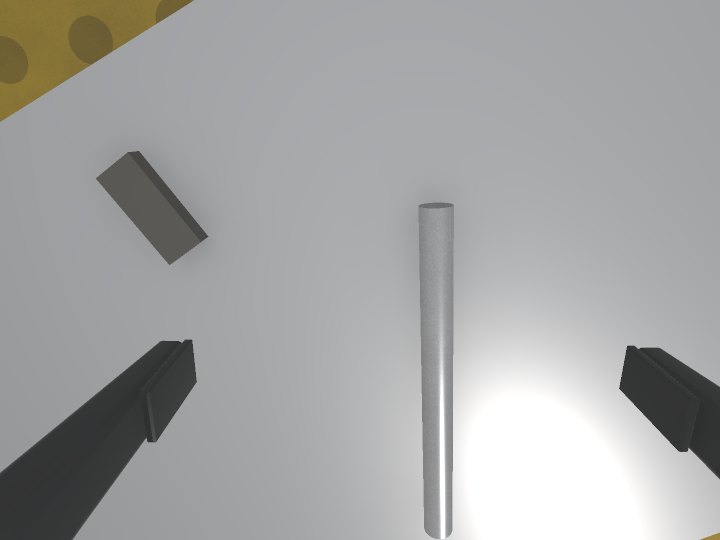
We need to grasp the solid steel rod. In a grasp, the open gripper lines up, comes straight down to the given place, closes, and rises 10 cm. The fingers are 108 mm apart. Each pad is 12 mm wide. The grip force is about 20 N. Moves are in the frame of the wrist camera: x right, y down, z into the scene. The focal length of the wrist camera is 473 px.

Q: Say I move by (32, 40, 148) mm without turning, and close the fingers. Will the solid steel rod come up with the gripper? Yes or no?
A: Yes

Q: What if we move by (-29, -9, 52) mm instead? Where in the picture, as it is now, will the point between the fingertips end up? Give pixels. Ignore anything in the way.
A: (313, 311)

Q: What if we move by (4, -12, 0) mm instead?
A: (421, 315)

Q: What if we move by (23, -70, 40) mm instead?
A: (464, 134)

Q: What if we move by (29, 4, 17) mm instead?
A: (501, 365)
